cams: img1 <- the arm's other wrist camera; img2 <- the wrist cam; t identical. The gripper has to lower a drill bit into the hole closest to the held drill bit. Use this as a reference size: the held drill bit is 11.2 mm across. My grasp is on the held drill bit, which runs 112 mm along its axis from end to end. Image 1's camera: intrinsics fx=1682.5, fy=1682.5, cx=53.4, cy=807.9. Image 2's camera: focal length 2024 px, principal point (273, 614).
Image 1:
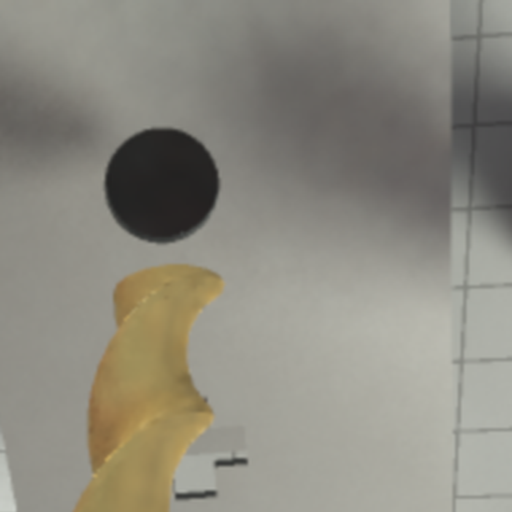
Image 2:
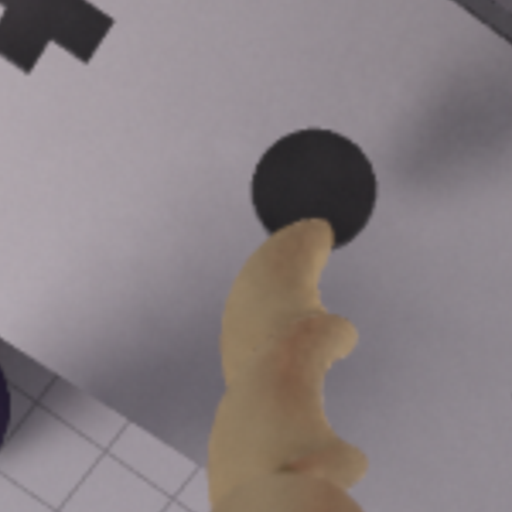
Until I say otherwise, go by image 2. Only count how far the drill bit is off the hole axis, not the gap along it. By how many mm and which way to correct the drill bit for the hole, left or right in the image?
2.5 mm right
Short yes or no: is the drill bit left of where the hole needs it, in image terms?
Yes
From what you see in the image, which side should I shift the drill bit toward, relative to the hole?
The right
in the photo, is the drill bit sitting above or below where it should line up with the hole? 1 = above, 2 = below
2
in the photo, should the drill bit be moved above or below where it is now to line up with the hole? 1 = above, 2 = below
1
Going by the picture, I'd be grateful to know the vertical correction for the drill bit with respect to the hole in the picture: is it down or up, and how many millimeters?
Up, 0.7 mm
